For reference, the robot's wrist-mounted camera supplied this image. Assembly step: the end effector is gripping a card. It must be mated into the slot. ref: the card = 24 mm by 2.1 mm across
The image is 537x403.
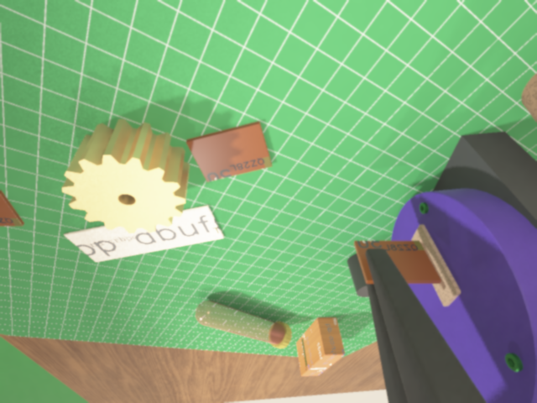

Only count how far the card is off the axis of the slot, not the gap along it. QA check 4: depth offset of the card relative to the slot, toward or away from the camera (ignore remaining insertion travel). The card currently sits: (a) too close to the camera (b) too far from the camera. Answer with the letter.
a

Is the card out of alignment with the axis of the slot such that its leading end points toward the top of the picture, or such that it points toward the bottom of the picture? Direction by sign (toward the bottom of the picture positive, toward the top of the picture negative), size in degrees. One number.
6

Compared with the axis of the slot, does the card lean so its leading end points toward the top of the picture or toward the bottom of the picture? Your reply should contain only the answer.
Down

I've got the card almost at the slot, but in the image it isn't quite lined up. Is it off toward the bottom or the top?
top

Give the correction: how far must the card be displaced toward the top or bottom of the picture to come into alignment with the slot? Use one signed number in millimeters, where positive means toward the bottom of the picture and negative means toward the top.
+1.3 mm

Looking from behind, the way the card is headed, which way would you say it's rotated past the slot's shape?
Counterclockwise.

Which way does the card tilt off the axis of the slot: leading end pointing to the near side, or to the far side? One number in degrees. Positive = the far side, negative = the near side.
-1

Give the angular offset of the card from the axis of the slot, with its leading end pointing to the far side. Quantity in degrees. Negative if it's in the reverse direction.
-1
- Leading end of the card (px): [429, 260]
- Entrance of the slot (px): [431, 263]
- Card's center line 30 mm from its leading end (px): [364, 260]
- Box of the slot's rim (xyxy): [418, 239, 445, 289]
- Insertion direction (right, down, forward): [0.99, -0.10, 0.04]
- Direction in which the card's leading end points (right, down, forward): [1.00, 0.00, 0.00]
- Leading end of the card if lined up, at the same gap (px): [425, 264]
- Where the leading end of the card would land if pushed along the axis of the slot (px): [435, 260]
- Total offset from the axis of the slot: 4.2 mm
